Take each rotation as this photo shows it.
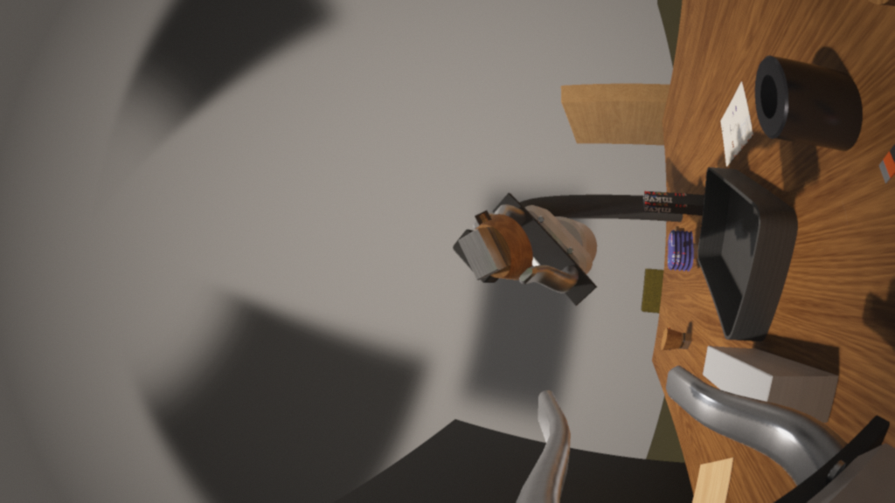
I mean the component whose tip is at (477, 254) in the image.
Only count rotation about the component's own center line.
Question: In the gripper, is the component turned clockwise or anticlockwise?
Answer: clockwise
